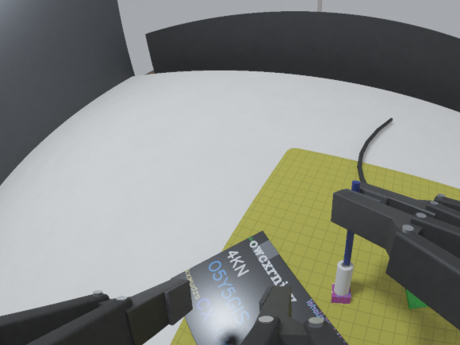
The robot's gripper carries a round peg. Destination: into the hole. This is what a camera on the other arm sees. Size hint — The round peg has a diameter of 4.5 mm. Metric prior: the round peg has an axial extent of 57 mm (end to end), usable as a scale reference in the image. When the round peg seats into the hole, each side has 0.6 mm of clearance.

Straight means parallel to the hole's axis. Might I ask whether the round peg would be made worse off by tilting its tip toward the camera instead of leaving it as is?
No
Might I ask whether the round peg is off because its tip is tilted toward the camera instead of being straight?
No
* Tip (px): [346, 264]
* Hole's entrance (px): [345, 264]
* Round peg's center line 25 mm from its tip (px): [350, 232]
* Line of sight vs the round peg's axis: 49°
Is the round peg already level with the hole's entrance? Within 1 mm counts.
Yes
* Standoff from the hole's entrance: 0.2 mm
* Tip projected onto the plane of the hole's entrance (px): [346, 265]
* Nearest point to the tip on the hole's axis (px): [345, 264]
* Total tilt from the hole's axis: 2°
